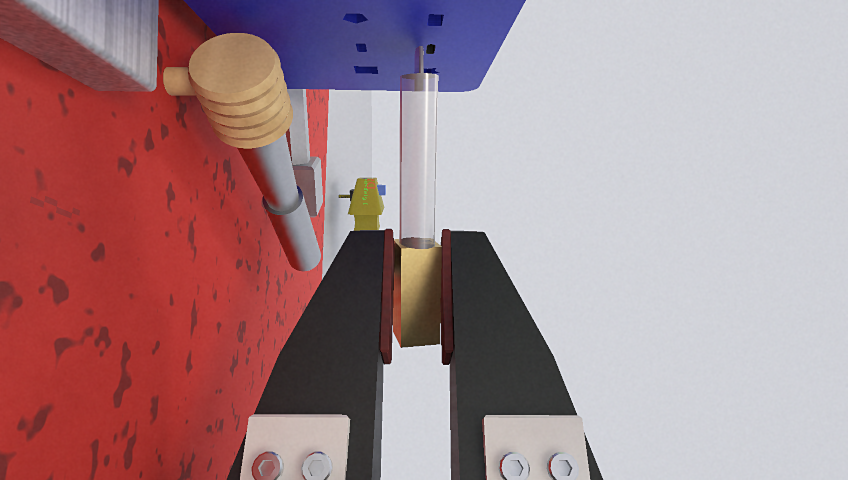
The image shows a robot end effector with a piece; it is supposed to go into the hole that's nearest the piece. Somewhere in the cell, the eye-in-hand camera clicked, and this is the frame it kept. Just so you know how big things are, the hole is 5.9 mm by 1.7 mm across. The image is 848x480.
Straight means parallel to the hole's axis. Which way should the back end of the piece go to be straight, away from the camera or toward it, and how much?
Toward the camera, 11.0 degrees.
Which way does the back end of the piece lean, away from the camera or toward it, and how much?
Away from the camera, 11.0 degrees.
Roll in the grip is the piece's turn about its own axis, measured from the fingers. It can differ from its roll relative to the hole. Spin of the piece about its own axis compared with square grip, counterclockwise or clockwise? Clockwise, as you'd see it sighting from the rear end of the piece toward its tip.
clockwise
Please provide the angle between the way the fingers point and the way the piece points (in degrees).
38.5
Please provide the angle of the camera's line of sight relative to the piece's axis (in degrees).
81.3
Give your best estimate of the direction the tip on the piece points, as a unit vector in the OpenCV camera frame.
[0.01, -0.98, -0.21]
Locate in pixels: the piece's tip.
(419, 47)
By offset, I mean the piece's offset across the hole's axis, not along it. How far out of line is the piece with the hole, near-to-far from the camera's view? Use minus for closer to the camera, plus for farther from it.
-2.6 mm
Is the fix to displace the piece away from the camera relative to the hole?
Yes
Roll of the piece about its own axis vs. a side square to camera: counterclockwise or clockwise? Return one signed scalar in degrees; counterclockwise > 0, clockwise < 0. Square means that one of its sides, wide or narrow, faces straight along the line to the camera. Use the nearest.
-13.2
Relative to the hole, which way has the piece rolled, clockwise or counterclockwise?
clockwise
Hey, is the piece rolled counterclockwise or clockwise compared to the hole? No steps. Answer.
clockwise
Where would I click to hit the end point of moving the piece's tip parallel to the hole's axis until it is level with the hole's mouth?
(419, 44)
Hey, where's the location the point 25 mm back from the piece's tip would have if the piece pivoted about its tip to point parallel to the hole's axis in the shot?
(418, 164)
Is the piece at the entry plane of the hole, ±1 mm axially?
yes
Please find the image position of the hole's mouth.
(430, 49)
